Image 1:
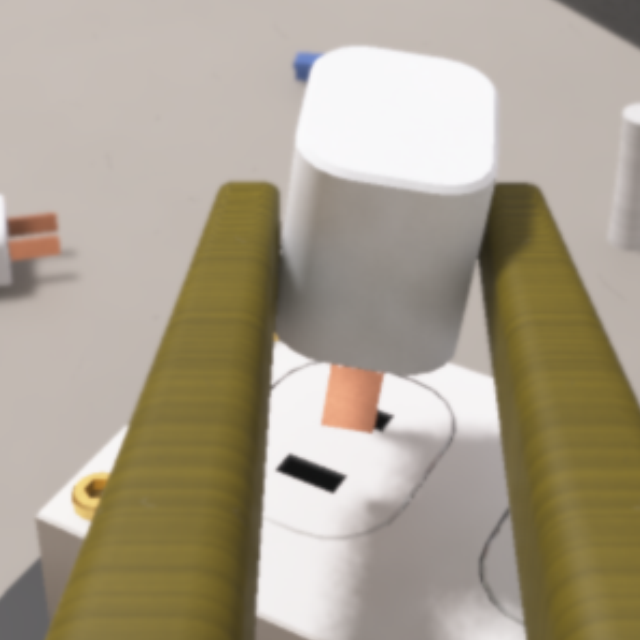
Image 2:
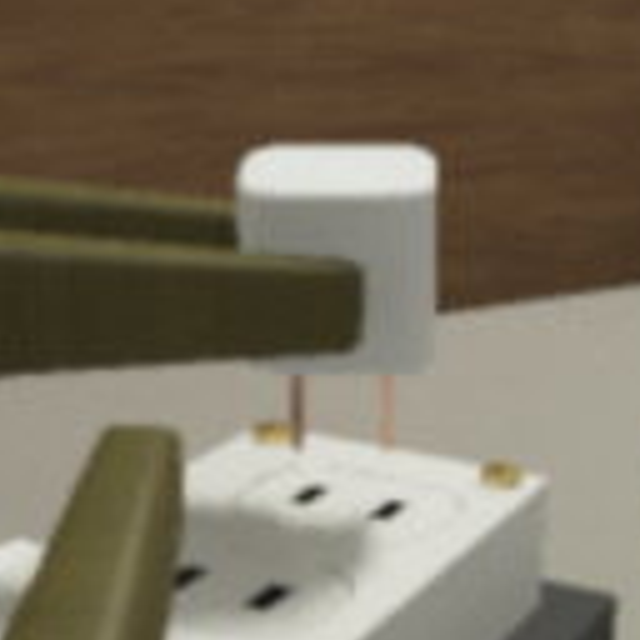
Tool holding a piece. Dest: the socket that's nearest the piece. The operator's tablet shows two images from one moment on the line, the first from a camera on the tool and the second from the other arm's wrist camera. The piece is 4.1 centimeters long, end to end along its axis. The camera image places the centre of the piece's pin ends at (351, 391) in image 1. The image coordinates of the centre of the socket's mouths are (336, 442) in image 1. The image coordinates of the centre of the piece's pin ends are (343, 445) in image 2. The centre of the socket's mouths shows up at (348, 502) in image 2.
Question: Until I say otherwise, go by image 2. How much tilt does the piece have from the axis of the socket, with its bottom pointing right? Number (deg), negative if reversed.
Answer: 3
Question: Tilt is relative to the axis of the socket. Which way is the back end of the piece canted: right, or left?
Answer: It's canted left.
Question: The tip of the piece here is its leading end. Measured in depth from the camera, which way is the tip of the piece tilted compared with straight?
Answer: Away from the camera
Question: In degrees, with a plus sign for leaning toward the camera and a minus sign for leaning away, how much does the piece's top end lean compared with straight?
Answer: +7°
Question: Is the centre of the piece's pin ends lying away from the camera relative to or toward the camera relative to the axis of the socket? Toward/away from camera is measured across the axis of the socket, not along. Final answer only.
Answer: toward
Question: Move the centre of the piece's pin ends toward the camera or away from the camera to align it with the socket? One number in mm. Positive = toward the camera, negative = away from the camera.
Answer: -1.9
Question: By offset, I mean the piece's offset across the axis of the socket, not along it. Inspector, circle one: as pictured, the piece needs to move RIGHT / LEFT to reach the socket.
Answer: Right
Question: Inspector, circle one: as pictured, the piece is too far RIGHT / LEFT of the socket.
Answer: Left
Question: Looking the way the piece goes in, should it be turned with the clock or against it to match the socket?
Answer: With it
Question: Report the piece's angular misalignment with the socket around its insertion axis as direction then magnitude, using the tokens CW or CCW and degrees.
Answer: CCW 23
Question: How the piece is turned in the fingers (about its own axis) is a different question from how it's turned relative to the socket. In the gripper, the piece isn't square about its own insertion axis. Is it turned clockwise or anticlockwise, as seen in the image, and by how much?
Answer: clockwise, 5°
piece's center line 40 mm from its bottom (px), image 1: (400, 121)
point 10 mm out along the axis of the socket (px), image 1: (336, 381)
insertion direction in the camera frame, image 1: [-0.01, 0.87, 0.50]
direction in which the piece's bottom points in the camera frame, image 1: [-0.13, 0.83, 0.54]
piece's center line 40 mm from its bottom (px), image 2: (337, 177)
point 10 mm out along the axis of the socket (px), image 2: (350, 436)
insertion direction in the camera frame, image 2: [-0.04, 0.96, 0.27]
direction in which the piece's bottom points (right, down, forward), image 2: [0.01, 0.92, 0.40]
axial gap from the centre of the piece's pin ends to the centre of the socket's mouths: 9.4 mm
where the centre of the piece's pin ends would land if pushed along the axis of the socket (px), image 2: (341, 506)
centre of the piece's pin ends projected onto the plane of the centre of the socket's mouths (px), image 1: (350, 448)
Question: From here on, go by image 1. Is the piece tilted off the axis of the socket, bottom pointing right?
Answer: no
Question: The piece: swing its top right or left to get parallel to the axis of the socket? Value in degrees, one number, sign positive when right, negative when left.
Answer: -7
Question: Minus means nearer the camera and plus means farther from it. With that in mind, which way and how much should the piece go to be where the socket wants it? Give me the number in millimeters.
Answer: +1.1 mm
